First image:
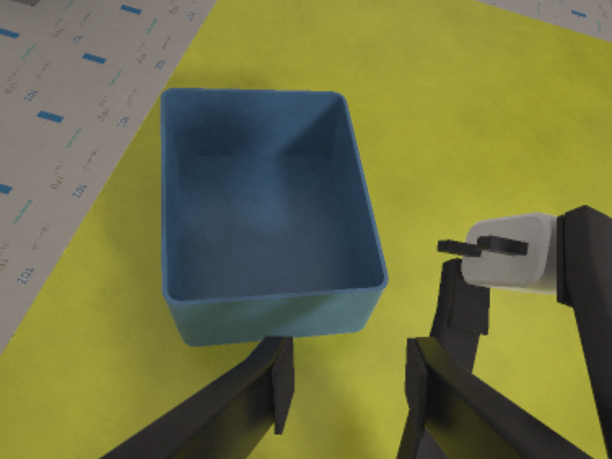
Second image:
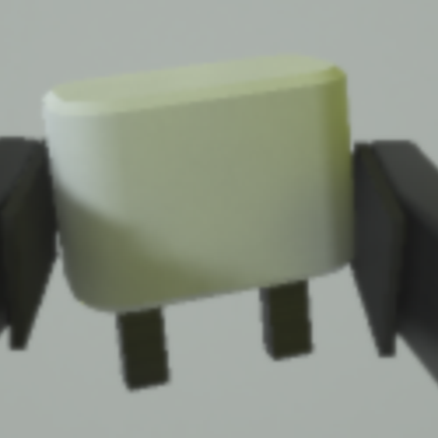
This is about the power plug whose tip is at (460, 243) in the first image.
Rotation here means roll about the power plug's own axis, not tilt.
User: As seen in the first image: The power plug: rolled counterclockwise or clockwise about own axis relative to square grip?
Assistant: Clockwise

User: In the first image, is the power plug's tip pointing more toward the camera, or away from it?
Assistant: Toward
